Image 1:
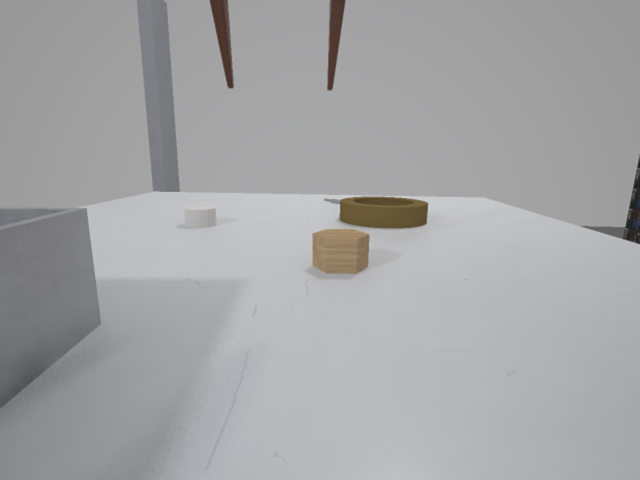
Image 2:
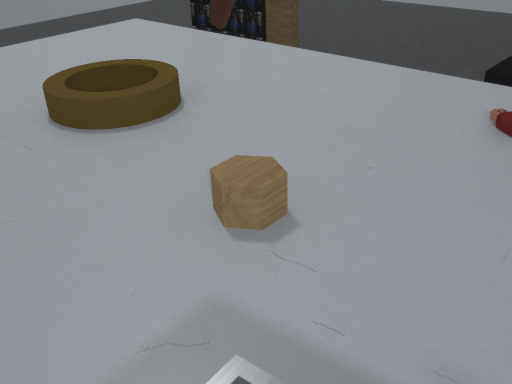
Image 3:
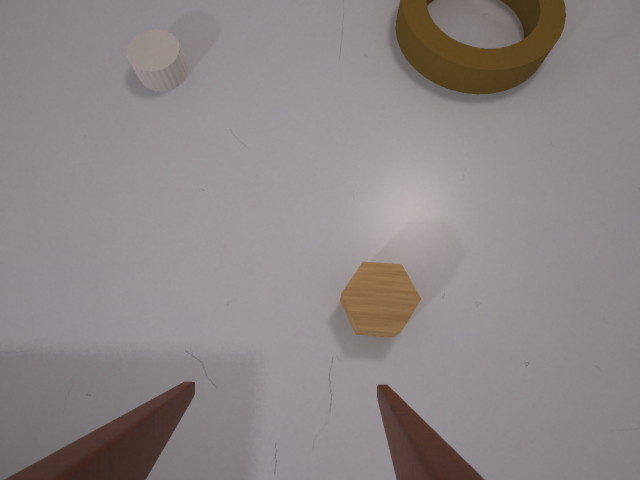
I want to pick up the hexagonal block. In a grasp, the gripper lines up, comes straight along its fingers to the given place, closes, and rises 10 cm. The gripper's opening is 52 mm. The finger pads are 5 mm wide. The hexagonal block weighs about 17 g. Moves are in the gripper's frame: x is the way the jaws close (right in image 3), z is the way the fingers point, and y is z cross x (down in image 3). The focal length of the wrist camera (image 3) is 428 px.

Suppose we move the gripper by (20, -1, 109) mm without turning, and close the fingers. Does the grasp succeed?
No
